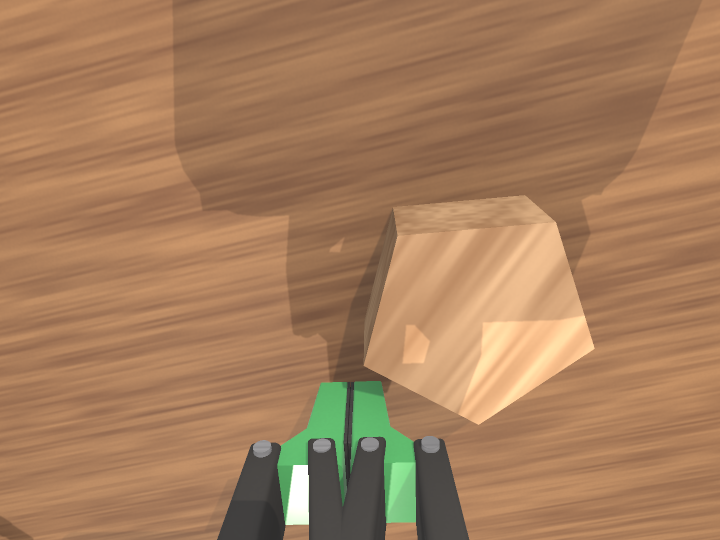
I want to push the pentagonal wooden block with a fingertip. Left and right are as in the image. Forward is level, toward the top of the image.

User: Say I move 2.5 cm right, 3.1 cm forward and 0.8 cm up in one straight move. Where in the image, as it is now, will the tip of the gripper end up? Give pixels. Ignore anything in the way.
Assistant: (440, 335)

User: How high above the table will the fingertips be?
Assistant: 1.7 cm

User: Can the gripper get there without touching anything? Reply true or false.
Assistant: false

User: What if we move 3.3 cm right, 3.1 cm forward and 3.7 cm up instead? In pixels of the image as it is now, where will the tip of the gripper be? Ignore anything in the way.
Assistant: (494, 400)

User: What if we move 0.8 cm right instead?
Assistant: (378, 407)
